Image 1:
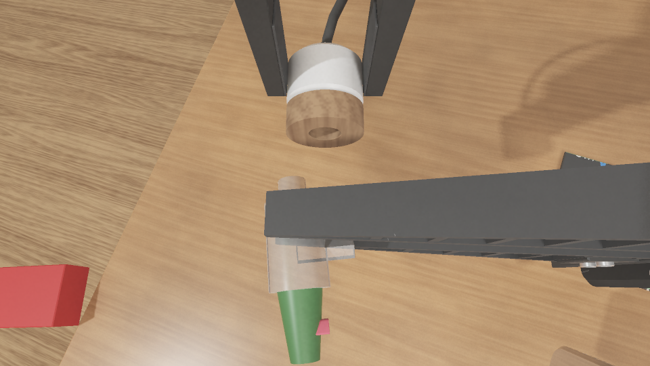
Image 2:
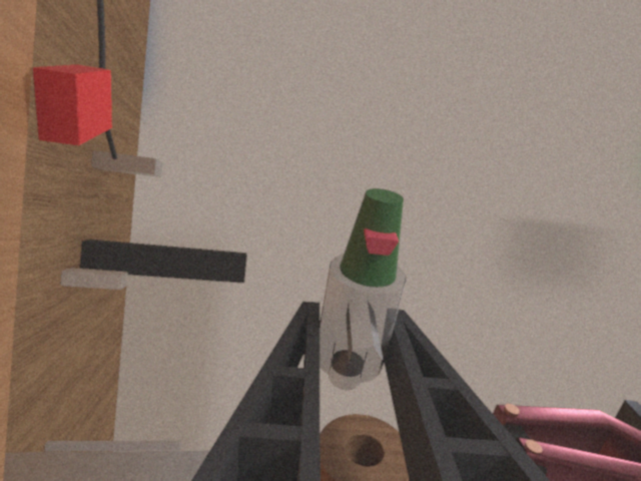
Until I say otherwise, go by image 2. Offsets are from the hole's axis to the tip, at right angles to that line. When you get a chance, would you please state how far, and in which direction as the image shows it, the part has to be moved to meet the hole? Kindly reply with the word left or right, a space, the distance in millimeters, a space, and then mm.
right 8 mm
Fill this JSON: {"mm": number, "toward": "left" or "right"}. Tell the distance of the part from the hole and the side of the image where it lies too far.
{"mm": 8, "toward": "left"}
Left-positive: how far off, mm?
8 mm
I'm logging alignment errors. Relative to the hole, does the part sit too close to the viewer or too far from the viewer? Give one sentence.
It sits too far from the viewer.
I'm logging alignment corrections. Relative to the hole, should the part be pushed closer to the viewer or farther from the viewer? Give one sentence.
It should be pushed closer to the viewer.
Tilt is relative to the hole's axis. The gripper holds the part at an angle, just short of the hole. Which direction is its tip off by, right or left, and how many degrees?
Left, 3.5 degrees
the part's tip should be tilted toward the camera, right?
yes
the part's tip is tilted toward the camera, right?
no
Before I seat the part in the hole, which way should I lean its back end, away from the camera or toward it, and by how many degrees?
Away from the camera, by 5.1 degrees.
